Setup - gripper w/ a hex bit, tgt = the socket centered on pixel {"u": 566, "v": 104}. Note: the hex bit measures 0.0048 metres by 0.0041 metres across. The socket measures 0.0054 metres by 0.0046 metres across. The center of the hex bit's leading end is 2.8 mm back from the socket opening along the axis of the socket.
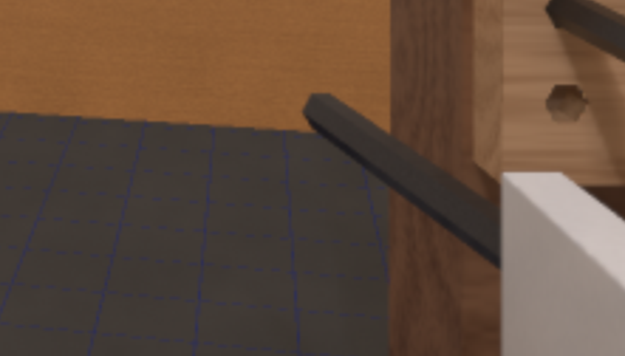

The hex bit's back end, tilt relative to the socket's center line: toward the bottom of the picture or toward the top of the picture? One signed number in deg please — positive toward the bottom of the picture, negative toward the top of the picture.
0.7
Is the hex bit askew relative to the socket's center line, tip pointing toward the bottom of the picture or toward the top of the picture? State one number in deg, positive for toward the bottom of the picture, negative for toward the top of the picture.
-0.7
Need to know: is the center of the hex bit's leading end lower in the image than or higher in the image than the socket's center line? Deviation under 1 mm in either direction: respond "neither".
neither
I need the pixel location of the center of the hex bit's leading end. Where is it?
x=319, y=109
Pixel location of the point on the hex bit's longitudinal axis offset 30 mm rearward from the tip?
x=442, y=197
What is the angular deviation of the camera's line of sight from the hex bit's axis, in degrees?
28.9 deg
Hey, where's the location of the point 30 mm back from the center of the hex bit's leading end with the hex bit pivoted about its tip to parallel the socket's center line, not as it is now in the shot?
x=398, y=195
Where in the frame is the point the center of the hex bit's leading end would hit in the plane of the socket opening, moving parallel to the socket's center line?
x=313, y=103
